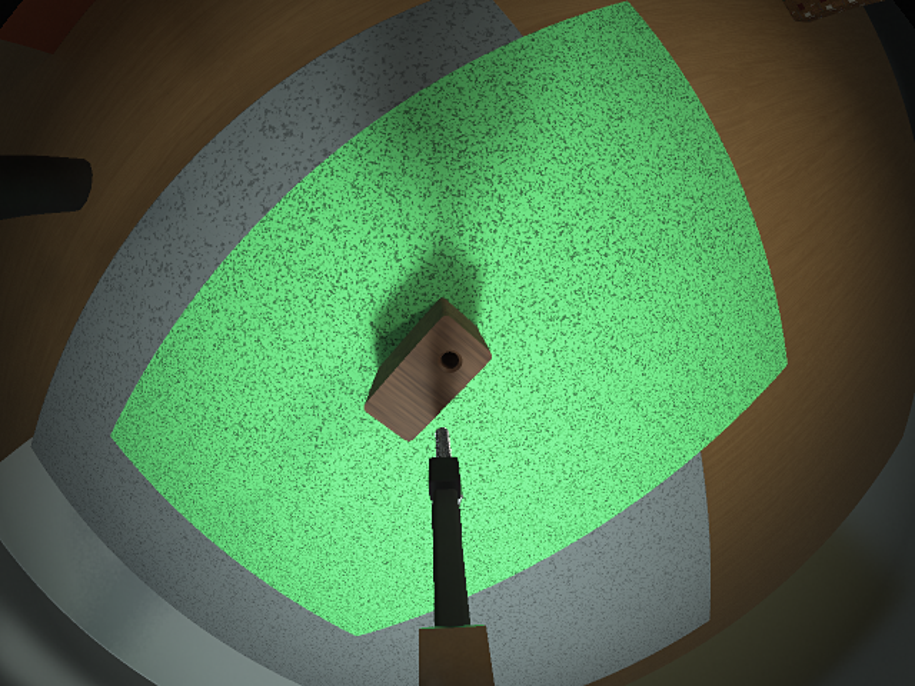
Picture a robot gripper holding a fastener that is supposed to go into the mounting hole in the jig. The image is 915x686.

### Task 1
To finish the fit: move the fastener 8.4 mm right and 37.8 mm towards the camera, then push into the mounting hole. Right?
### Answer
No. Swing the fastener's rear end 6 deg towards the camera, pivoting on its tip. Then make that move, and push it straight in.
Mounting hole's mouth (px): (450, 361)
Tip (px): (441, 432)
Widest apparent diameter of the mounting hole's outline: 18 px
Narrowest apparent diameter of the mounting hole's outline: 17 px
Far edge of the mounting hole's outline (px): (450, 369)
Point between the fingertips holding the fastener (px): (444, 487)
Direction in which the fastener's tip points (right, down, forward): [-0.08, -0.43, 0.90]
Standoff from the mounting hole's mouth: 7.5 mm
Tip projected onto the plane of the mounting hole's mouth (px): (441, 425)
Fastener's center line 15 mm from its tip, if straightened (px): (443, 447)
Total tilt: 6 deg
